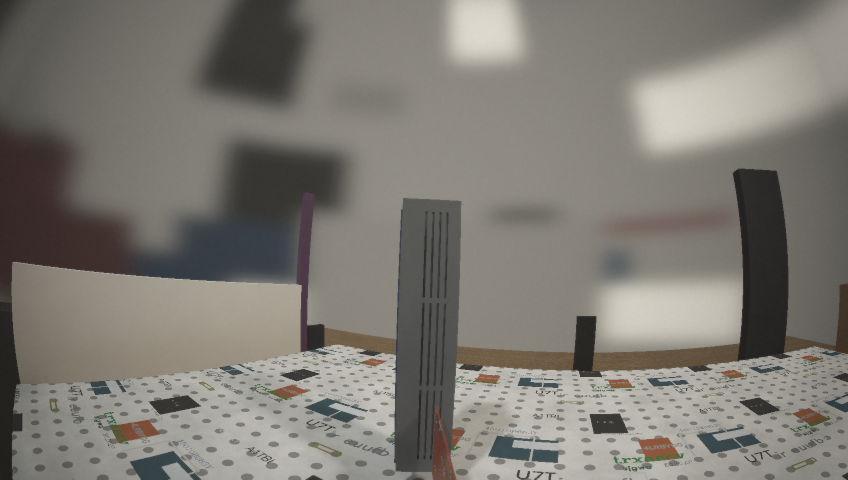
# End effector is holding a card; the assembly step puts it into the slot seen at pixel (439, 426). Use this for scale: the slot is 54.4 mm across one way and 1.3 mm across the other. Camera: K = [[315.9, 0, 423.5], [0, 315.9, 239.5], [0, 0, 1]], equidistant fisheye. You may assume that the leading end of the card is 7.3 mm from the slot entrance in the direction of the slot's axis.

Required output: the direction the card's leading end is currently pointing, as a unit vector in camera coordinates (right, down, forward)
[-0.06, 0.12, 0.99]
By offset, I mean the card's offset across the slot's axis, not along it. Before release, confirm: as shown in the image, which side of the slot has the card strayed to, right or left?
Left
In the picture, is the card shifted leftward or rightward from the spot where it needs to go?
It's shifted leftward.
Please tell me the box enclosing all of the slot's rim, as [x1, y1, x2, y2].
[436, 391, 442, 458]
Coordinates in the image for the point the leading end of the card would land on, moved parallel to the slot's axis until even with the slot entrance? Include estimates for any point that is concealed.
(433, 436)
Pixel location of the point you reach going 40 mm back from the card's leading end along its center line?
(440, 475)
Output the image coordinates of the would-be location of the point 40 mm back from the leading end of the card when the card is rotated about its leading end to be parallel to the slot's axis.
(440, 475)
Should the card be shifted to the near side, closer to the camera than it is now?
Yes
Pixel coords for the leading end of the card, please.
(434, 441)
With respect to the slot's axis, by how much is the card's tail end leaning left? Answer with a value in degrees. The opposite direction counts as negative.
0
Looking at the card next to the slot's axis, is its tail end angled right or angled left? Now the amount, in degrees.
0 degrees
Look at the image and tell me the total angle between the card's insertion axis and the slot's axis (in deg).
0 degrees
